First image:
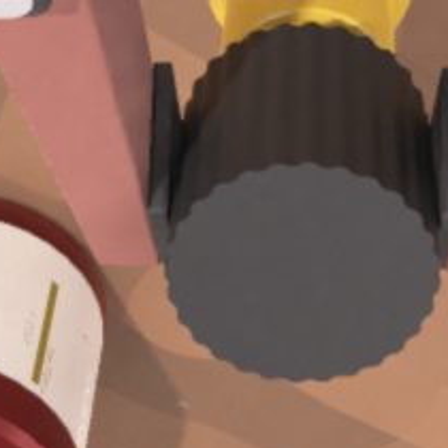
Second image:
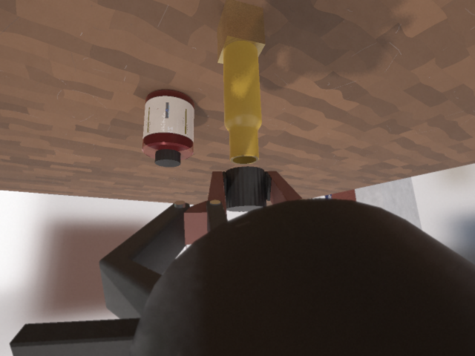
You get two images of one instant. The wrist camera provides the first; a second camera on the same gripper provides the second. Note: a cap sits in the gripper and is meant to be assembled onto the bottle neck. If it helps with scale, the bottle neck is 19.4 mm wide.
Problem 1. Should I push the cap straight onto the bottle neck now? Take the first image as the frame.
Yes. It's lined up and straight, so slide it straight on.
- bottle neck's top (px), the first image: (306, 92)
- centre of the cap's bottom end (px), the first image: (305, 135)
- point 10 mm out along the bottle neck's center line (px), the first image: (305, 144)
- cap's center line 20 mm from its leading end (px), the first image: (302, 252)
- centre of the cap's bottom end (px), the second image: (244, 172)
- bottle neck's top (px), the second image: (244, 160)
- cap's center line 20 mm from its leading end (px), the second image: (246, 202)
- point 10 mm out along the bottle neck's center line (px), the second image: (245, 174)
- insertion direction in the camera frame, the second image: [-0.03, -0.97, 0.26]
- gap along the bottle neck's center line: 8.4 mm
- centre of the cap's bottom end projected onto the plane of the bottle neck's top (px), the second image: (244, 160)
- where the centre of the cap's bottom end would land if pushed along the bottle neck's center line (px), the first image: (306, 92)
